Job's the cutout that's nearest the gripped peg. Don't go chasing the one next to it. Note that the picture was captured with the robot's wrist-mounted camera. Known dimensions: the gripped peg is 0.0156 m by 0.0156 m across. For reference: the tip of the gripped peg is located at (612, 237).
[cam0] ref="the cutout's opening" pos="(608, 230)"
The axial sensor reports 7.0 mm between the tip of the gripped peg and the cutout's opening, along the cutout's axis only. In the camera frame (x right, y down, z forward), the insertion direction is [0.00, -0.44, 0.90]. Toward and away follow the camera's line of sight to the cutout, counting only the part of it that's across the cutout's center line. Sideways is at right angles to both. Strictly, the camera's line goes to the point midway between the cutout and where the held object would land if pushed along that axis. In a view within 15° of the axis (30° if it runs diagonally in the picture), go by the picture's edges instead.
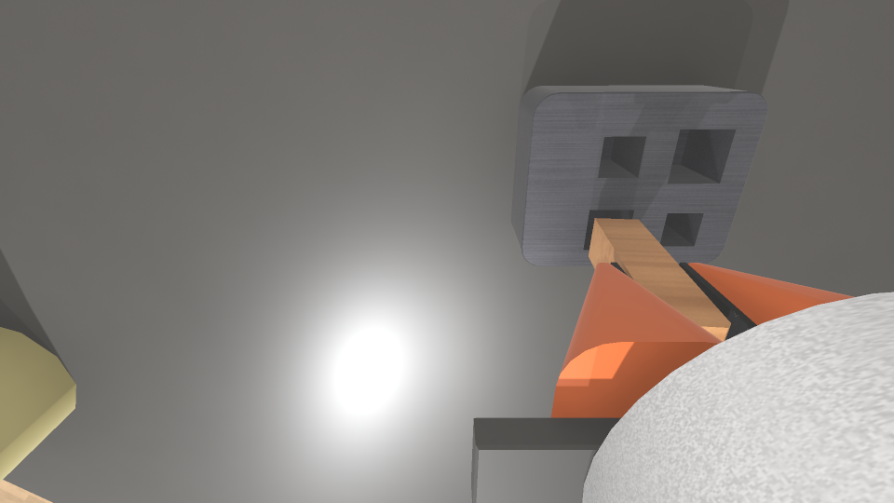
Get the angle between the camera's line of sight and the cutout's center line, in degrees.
31
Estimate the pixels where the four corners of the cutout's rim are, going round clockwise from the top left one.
(589, 209), (634, 209), (625, 250), (583, 250)
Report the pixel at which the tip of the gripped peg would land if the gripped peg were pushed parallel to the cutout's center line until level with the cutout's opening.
(605, 230)
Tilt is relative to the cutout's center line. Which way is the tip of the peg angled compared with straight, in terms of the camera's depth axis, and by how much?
Away from the camera, 4°
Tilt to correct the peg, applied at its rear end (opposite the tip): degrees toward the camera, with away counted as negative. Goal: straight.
-4°
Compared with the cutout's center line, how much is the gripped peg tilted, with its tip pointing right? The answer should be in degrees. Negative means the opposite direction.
4
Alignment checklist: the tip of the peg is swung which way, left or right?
right
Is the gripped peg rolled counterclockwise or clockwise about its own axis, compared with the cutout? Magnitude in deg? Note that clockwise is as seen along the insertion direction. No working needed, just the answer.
0 deg
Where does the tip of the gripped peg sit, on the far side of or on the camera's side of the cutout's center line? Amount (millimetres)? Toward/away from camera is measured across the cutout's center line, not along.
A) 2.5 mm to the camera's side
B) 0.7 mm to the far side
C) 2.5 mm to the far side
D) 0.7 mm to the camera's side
D
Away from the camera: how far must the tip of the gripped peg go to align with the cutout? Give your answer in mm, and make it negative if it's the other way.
0.7
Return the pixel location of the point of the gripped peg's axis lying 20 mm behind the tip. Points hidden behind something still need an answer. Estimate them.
(628, 261)
